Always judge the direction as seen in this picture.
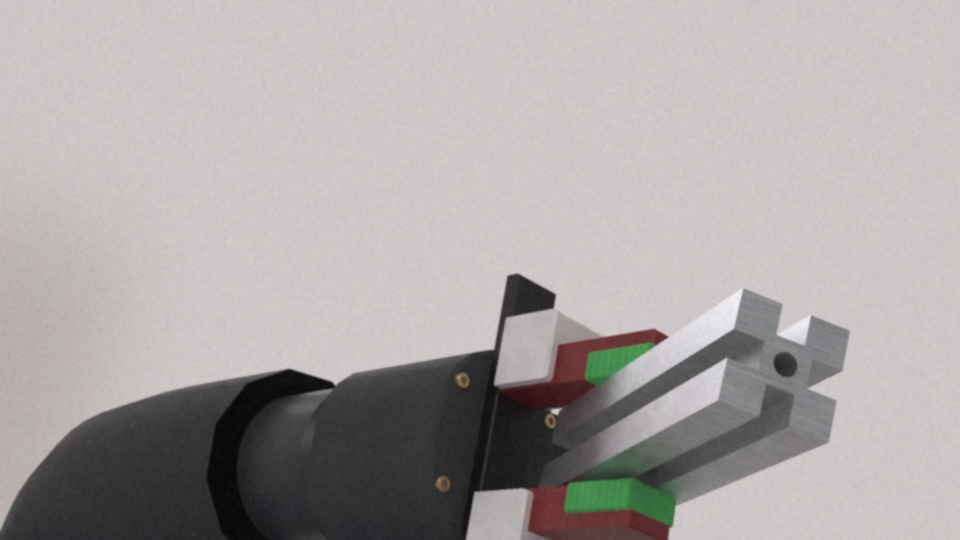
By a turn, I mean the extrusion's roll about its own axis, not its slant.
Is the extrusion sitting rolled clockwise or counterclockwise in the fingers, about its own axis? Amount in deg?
clockwise, 6°
